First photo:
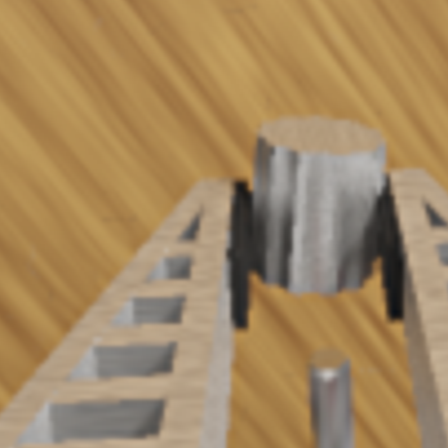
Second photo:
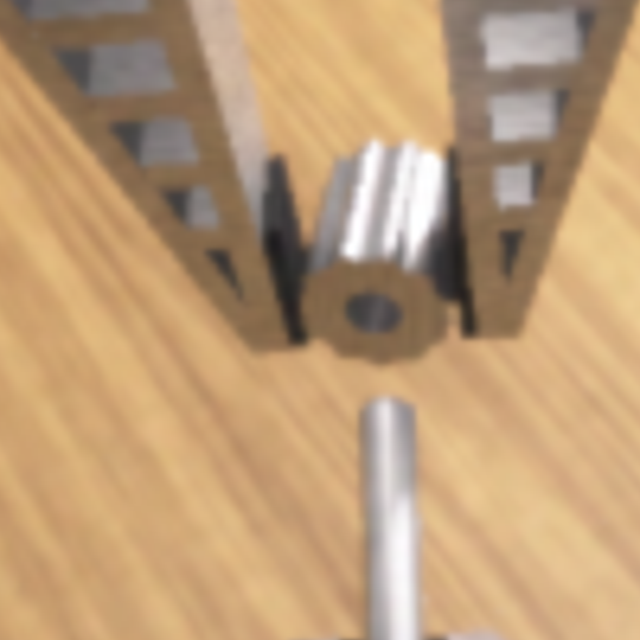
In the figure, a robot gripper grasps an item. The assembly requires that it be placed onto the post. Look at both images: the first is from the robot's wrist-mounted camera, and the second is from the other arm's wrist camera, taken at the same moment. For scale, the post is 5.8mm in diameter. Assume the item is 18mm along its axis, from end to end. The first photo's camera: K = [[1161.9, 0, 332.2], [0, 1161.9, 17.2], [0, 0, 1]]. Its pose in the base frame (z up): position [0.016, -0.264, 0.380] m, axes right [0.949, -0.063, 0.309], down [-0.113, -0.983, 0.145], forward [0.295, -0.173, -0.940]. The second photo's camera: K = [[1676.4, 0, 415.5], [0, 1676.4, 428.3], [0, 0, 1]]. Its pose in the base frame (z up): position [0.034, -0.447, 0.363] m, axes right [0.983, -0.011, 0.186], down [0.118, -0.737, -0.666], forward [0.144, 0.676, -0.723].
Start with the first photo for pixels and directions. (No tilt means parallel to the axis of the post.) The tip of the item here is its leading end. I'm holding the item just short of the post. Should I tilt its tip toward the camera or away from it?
Away from the camera.

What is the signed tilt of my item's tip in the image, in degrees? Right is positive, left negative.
-8°

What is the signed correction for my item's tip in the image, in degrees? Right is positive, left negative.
8°

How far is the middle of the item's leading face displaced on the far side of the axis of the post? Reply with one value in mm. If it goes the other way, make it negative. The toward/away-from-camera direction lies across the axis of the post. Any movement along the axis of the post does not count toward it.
2.5

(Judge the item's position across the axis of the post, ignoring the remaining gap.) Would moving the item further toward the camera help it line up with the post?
Yes
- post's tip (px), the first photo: (328, 358)
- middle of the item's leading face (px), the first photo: (310, 268)
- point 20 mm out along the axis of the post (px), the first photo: (319, 230)
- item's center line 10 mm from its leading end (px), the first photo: (316, 193)
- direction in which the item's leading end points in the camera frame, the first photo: [-0.08, 0.98, 0.19]
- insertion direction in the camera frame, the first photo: [0.05, 0.91, 0.42]
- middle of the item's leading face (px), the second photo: (372, 313)
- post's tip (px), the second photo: (387, 407)
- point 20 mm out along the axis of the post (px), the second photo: (381, 240)
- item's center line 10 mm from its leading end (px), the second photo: (385, 247)
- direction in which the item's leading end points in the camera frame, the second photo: [-0.12, 0.76, -0.64]
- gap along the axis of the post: 12.7 mm
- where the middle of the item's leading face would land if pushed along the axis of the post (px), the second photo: (375, 420)
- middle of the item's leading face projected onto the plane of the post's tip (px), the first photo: (316, 346)

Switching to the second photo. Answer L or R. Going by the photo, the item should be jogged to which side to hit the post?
R

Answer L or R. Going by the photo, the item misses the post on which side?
L

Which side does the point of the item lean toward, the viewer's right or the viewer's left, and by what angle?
The viewer's left, 9°

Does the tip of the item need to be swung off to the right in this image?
Yes.

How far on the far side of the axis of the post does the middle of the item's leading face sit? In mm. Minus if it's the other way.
2.6

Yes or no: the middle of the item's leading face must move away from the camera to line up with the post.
no
